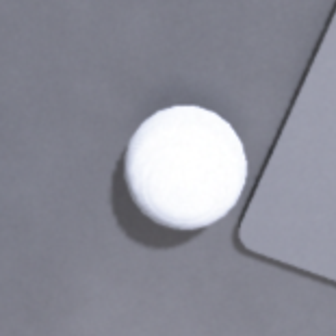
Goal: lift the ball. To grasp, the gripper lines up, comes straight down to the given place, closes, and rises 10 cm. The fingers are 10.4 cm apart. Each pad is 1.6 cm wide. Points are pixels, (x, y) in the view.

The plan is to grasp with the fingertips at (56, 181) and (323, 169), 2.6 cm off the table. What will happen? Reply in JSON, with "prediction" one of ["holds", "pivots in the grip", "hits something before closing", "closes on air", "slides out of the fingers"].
{"prediction": "holds"}
